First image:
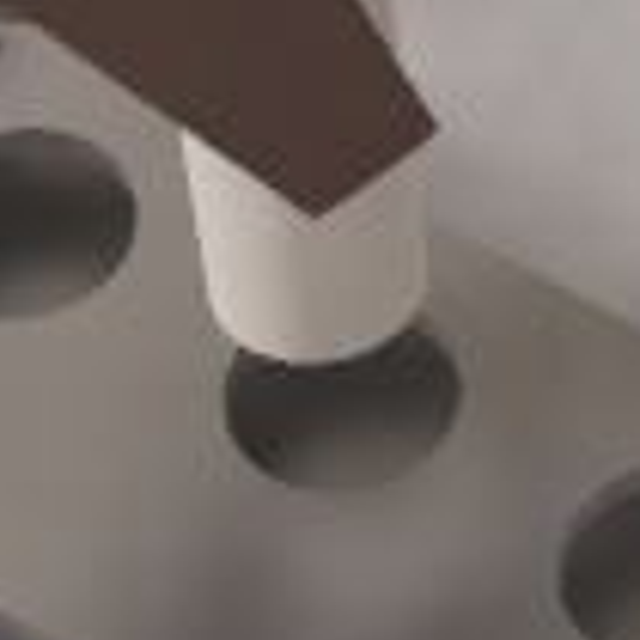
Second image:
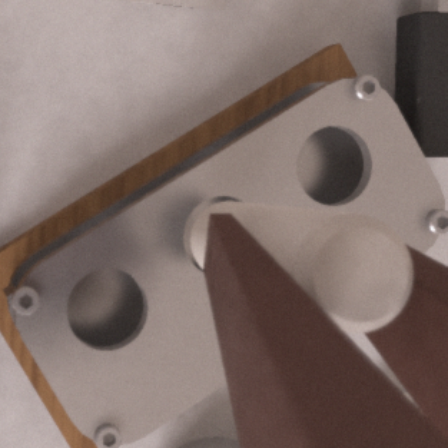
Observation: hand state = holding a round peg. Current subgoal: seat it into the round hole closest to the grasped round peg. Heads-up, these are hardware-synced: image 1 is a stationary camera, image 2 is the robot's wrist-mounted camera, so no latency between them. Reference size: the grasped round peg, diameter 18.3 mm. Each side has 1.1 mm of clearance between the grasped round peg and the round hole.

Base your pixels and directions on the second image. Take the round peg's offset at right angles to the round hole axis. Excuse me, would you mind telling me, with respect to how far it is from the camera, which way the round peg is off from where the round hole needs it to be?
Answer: Too near the camera

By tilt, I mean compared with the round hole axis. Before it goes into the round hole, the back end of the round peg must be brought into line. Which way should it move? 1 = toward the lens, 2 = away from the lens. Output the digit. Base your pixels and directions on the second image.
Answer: 2

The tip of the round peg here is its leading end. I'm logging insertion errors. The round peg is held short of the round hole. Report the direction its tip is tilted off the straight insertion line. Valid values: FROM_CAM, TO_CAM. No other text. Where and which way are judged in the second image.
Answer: FROM_CAM
